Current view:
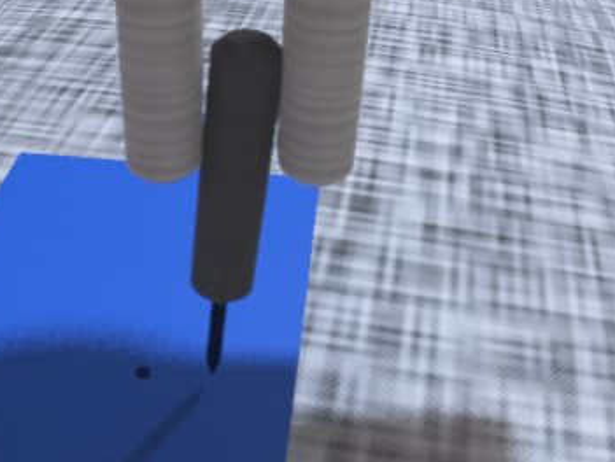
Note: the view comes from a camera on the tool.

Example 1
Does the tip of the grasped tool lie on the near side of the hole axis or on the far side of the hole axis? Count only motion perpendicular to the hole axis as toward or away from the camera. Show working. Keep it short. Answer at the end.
Lower end at (211, 374), hole at (142, 372)
Gap along the axis ≈ 1.7 mm
Pushed straight in, it lands at (211, 380)
Its miss has a component of 12.8 px to the near side
Scale that way ≈ 4.1 px/mm
Offset = 12.8 / 4.1 = 3.1 mm
Answer: near side

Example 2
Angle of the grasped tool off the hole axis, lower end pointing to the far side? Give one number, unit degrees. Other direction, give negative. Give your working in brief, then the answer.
If it were straight, the grasped tool would be seen about 41° from end-on
It's seen about 44° from end-on
Its tail end leans 44 - 41 = 3° to the far side, so its lower end points to the near side
Answer: -3

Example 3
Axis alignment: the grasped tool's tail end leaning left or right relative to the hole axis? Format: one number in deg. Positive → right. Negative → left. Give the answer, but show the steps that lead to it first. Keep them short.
Lower end at (211, 374)
50 mm back along its center line: (238, 132)
If it were straight, that would be at (208, 140)
The difference has a component of 31.4 px right
At about 6.99 px/mm, that's 31.4 / 6.99 = 4.5 mm
Its tail end leans asin(4.5 / 50) = 5° that way, so its lower end points left
Answer: 5

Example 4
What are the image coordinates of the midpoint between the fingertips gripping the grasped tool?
(239, 160)

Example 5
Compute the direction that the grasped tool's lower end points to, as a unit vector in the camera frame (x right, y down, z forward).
[-0.11, 0.79, 0.60]

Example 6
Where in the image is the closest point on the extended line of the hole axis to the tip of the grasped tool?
(142, 366)
